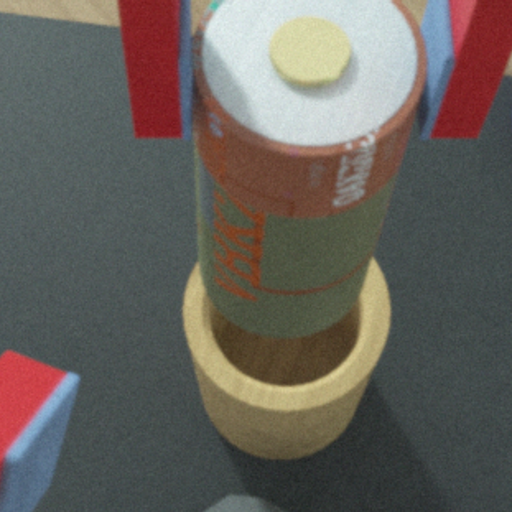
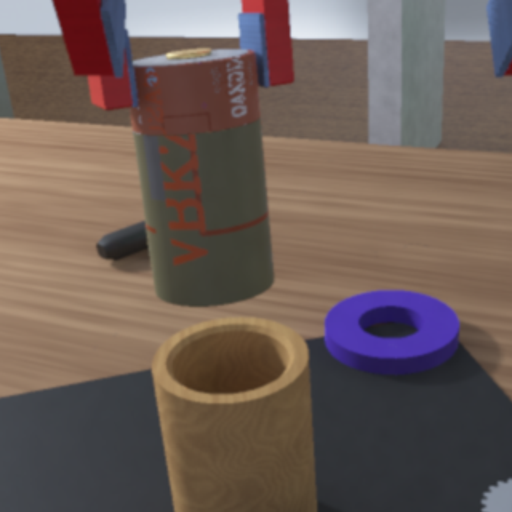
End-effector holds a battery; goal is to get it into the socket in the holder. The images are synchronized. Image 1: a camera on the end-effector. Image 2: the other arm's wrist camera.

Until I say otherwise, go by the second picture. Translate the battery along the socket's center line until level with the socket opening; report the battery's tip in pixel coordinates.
(222, 353)
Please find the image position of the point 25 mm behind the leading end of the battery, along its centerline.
(205, 197)
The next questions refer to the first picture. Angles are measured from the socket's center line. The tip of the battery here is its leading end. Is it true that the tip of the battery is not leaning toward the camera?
No
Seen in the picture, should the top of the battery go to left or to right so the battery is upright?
left
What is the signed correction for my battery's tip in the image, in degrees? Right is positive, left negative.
1.7°
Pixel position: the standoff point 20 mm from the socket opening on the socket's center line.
(288, 278)
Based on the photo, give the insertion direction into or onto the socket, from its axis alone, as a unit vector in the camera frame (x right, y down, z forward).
[0.04, 0.22, 0.97]
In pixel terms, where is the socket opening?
(286, 309)
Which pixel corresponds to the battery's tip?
(282, 262)
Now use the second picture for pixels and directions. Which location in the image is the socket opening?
(229, 356)
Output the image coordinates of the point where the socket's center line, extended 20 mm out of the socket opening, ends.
(223, 295)
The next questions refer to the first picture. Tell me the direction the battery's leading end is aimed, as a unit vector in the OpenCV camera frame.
[0.00, 0.35, 0.94]
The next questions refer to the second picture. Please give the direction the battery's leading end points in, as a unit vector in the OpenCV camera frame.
[0.10, 0.93, 0.35]
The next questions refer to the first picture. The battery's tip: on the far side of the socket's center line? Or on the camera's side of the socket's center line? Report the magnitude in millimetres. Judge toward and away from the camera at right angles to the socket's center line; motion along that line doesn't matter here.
3 mm to the far side
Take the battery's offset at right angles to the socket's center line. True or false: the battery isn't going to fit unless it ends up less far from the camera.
True
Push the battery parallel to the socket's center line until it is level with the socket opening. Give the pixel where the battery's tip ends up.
(280, 298)
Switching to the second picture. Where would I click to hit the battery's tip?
(214, 285)
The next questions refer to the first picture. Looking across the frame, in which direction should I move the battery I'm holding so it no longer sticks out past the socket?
To the right.
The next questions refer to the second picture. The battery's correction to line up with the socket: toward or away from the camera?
Toward
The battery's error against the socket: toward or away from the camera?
Away
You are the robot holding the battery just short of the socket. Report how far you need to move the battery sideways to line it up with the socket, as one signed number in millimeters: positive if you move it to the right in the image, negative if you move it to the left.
+2 mm
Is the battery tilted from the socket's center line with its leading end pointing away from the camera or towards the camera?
towards
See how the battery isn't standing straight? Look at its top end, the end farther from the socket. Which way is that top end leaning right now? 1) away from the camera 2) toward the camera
1
